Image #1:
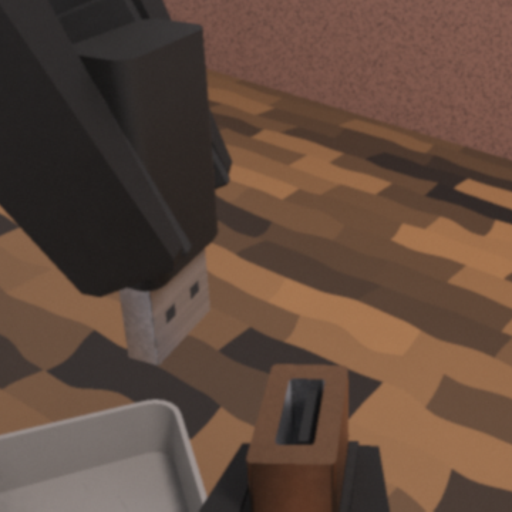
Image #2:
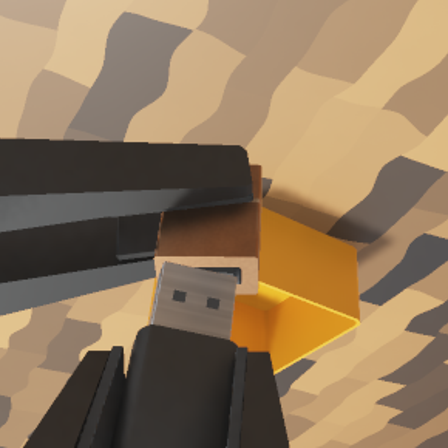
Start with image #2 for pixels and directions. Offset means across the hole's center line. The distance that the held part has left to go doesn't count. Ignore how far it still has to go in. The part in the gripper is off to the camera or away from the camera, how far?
To the camera, 17 mm.
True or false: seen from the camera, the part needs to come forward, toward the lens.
False
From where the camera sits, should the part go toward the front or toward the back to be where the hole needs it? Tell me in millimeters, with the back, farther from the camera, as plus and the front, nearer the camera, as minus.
+17 mm
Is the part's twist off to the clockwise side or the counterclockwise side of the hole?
clockwise
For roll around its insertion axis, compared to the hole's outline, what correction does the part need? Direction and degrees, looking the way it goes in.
Counterclockwise 17°
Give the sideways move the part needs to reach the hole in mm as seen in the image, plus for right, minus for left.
+2 mm
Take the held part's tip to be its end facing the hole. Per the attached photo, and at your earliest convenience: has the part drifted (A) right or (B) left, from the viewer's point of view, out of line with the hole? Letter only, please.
B
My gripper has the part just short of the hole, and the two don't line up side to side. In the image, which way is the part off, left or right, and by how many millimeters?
Left, 2 mm
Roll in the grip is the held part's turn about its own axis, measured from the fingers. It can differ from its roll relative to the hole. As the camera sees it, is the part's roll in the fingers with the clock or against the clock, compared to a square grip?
with the clock
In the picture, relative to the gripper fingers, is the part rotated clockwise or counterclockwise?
It's rotated clockwise.
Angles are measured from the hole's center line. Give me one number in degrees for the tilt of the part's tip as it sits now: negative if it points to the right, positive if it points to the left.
-2°
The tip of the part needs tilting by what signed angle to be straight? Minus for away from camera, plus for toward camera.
-2°
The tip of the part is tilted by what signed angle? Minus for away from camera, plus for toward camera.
+2°
